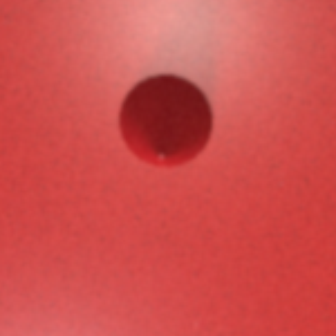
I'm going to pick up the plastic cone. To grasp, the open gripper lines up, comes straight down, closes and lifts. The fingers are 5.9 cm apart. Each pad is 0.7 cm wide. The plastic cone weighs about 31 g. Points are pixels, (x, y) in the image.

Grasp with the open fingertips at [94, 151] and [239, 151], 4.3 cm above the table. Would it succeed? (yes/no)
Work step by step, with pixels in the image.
Way in: clear.
The fingers overlap it by 2.2 cm from their tips.
Width at the pads: 1.5 cm
Once gripped, the pads press on it about 20° from head-on.
Weight: about 31 g
Center of mass: [165, 129], 0.3 cm horizontally from the middle of where it's gripped
The pads can hold that.
Answer: yes
